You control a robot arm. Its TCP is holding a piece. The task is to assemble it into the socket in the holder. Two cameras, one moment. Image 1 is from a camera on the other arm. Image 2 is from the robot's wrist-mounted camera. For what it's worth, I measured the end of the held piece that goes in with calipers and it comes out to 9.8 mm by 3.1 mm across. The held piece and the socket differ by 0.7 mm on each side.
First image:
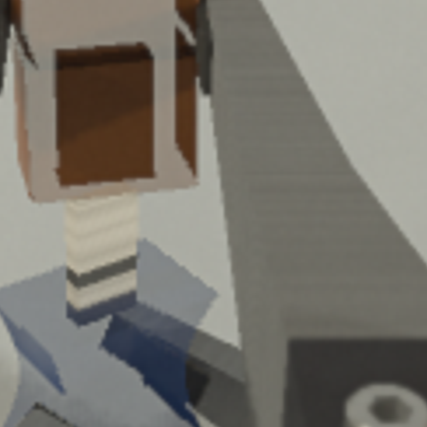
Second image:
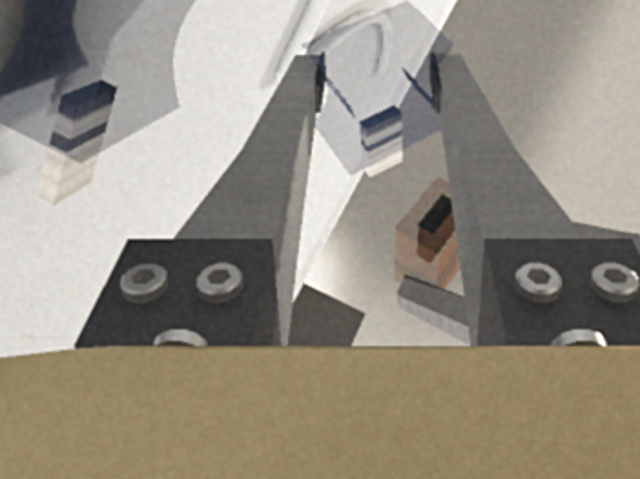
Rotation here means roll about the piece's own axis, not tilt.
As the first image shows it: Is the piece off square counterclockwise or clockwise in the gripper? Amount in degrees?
Clockwise, 31°
